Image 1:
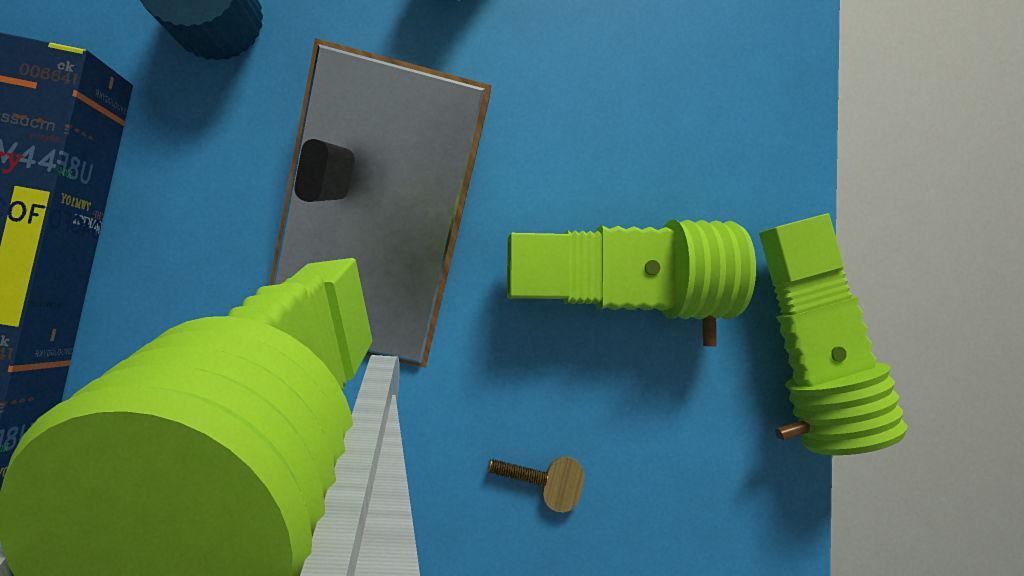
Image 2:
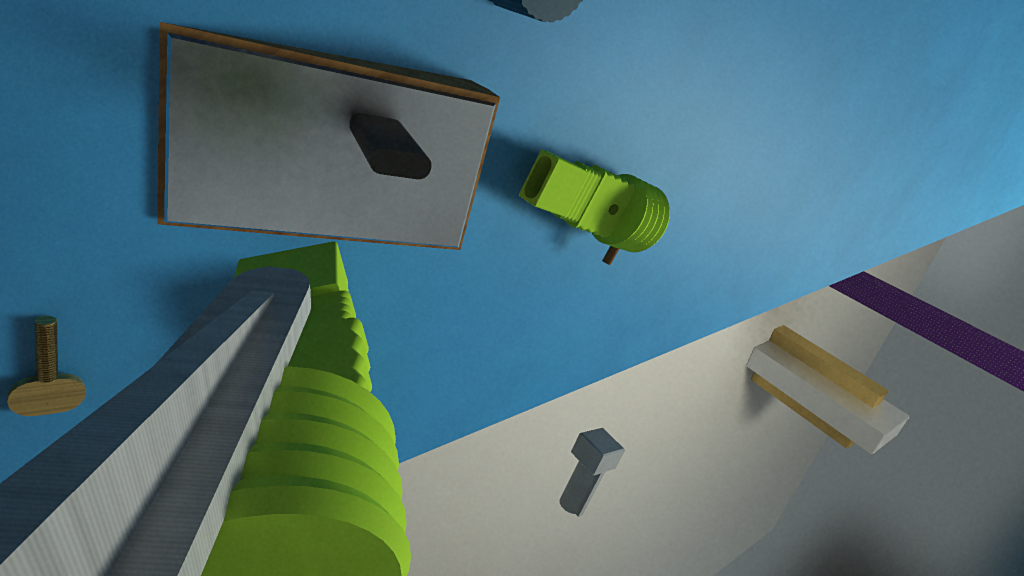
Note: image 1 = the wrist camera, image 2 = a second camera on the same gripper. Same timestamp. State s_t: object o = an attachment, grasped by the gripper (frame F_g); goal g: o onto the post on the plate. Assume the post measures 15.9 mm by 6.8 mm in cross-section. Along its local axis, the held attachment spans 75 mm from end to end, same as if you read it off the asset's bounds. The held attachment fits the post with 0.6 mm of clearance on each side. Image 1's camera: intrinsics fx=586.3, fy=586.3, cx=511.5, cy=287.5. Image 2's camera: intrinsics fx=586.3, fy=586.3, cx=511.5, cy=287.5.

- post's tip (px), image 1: (311, 170)
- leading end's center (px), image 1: (340, 304)
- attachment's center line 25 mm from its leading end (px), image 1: (305, 348)
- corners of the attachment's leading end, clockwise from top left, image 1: (305, 263), (355, 257), (373, 343), (325, 349)
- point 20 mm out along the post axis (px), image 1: (286, 168)
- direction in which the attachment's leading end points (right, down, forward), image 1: [-0.03, -0.29, 0.96]
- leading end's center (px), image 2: (295, 271)
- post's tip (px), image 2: (401, 164)
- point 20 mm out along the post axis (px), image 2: (421, 194)
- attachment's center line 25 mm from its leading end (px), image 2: (287, 338)
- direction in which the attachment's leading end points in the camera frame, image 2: [-0.26, -0.50, 0.83]
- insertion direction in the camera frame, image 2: [-0.38, -0.50, 0.78]
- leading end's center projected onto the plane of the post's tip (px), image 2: (285, 220)
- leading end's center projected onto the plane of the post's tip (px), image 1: (363, 284)
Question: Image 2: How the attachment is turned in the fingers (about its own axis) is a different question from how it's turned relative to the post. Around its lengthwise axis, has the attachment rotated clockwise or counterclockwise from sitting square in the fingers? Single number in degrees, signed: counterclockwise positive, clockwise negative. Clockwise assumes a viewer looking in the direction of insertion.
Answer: 12
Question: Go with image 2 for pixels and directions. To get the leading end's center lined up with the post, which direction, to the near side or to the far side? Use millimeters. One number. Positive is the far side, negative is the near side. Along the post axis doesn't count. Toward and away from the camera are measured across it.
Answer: -4.0
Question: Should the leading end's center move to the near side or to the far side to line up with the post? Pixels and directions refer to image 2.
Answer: near side
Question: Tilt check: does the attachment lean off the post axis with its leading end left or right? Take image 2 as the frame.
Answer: right
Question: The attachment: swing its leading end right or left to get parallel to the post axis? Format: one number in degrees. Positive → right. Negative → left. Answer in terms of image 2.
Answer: -7
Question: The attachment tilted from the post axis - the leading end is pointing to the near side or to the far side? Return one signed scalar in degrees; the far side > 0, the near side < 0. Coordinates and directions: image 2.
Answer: 3
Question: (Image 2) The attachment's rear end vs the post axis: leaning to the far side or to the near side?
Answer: near side
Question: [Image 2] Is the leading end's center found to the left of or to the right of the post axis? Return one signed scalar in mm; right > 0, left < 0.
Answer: -31.6
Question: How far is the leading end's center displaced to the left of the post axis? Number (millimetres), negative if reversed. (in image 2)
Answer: 31.6
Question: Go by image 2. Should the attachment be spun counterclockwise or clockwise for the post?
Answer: Clockwise
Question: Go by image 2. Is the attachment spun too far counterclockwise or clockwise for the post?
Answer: Counterclockwise
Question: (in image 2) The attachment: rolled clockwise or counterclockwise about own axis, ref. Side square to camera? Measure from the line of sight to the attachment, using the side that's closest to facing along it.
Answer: counterclockwise
